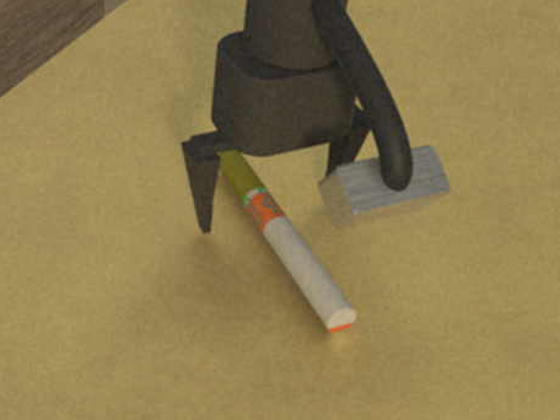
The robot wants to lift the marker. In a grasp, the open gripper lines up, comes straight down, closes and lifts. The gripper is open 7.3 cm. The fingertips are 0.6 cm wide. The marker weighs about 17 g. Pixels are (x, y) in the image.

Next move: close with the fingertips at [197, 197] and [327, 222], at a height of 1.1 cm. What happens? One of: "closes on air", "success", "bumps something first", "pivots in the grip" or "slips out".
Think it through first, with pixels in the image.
Way in: clear.
The fingers overlap it by 0.5 cm from their tips.
They meet a corner or a slope.
That's too steep for friction to hold.
Answer: slips out
